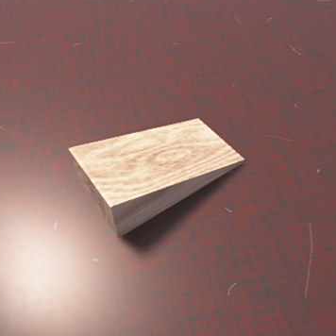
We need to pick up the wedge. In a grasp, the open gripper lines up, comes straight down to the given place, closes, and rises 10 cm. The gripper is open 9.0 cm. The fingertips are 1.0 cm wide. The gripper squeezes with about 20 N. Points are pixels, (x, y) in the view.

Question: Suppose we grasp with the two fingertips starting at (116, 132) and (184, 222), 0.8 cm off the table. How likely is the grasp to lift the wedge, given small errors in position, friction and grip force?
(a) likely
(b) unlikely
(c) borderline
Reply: a
